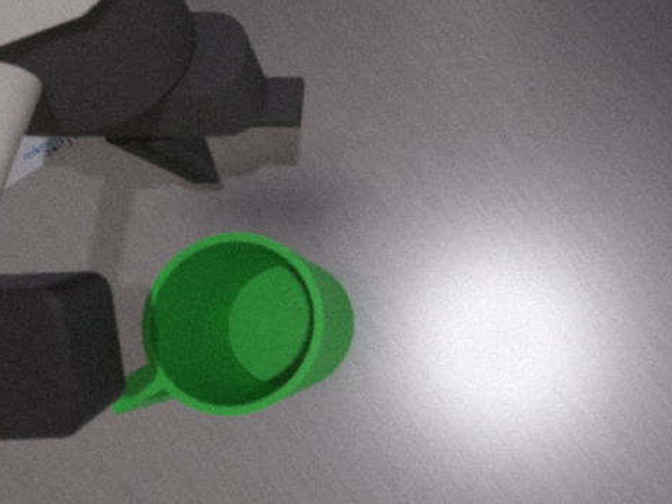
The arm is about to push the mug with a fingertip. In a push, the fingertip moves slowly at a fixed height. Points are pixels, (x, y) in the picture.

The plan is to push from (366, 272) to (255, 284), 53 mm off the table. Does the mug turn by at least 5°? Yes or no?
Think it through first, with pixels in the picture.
In the picture, it goes mostly left.
The center of mass is at (258, 330). Projected to the push's height, it's at (246, 330).
The push's line passes above the center of mass.
Pushing left, above the center of mass, turns it counterclockwise.
Answer: Yes
